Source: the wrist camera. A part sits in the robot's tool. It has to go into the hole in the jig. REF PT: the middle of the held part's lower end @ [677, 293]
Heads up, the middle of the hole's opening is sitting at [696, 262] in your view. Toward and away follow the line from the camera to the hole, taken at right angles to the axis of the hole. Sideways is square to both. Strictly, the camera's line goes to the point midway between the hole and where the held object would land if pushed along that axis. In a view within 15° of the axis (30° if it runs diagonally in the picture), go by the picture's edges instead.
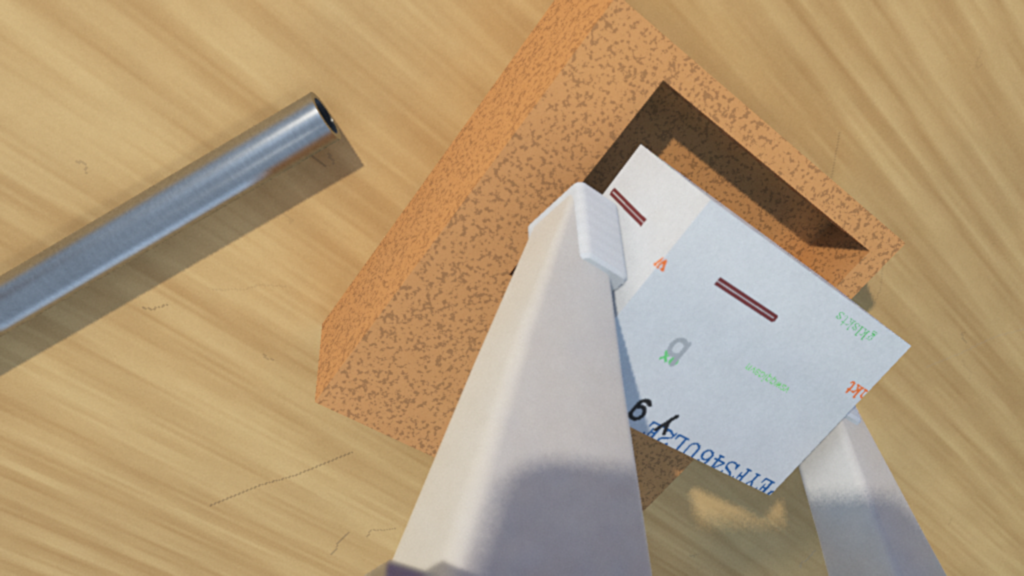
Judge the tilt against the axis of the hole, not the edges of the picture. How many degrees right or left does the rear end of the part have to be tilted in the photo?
3° left.
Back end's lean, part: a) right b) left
a
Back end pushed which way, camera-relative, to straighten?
Toward the camera.
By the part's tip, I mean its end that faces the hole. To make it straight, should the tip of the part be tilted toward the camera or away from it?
The tip should be tilted 3° away from the camera.
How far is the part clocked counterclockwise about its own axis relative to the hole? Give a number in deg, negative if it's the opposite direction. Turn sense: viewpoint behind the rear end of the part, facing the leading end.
+1
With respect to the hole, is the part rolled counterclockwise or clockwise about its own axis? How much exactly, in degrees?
Counterclockwise, 1 deg
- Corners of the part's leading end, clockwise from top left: [640, 144], [823, 278], [706, 411], [516, 309]
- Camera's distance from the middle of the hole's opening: 15.0 cm
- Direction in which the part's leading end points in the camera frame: [-0.24, -0.46, 0.85]
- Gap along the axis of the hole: 5.8 mm
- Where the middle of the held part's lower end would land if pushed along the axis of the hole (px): [666, 278]
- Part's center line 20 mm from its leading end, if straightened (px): [720, 351]
